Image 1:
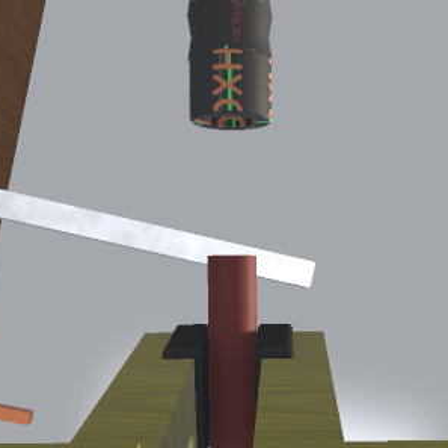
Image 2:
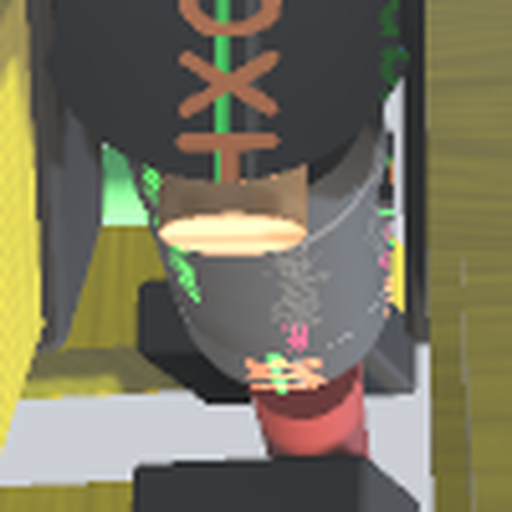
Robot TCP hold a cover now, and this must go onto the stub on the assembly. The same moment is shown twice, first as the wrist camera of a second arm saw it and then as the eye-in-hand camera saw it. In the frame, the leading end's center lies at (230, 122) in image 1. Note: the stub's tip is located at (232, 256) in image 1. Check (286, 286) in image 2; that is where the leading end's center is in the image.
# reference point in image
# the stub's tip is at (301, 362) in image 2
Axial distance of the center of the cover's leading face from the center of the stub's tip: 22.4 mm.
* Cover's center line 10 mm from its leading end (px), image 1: (230, 61)
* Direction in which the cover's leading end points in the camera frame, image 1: [0.01, 1.00, 0.06]
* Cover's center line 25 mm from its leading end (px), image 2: (264, 177)
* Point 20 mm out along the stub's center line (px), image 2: (288, 294)
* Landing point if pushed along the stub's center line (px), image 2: (301, 363)
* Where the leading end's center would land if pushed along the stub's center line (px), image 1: (232, 256)
